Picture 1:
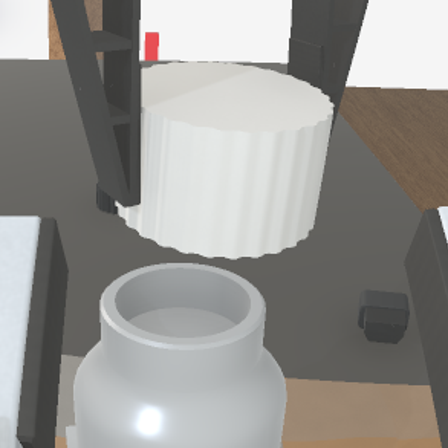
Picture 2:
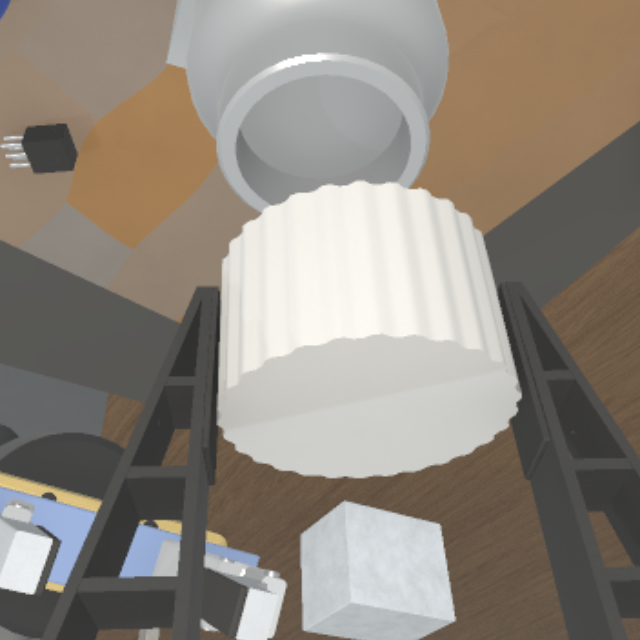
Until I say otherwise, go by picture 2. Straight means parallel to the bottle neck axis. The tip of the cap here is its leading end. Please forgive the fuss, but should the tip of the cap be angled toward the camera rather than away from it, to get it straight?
No
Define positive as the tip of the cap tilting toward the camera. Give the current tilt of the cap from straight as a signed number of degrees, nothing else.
5.1
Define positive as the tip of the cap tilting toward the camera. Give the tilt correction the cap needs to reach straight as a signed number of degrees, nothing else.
-5.1
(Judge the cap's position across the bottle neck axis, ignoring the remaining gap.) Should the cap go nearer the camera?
Yes
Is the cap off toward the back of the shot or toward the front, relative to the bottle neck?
Toward the back
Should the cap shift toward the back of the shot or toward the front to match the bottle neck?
Toward the front
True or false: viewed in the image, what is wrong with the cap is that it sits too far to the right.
True
